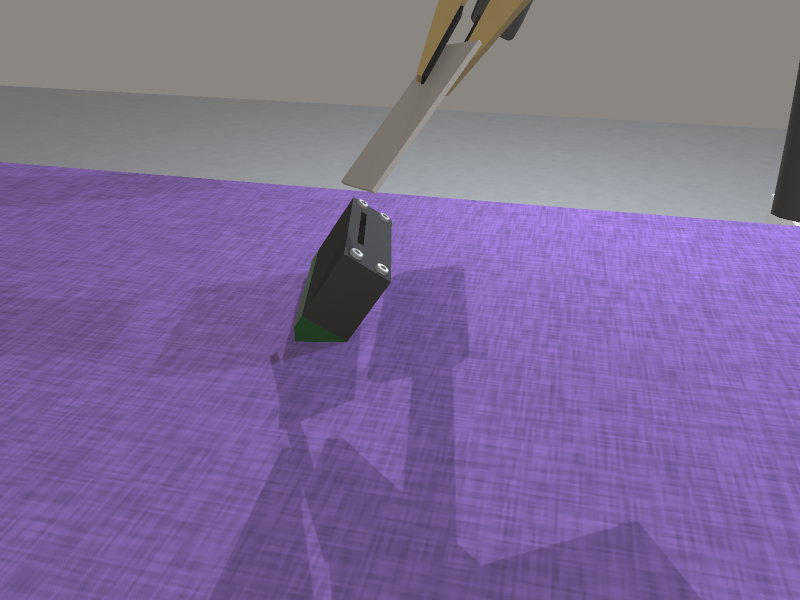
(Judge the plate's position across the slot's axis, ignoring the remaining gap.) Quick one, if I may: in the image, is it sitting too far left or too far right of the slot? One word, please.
left
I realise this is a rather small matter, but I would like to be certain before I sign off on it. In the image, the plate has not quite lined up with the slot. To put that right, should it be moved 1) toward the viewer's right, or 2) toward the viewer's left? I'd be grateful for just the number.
1
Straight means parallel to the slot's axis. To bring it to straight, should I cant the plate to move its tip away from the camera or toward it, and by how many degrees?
Tip away from the camera, 24°
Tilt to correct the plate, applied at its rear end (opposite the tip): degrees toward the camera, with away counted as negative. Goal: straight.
24°
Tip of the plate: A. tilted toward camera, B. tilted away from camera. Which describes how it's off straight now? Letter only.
A
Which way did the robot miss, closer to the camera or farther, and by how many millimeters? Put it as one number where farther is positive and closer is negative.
+5.8 mm
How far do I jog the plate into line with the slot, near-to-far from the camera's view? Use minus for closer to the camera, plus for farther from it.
-5.8 mm
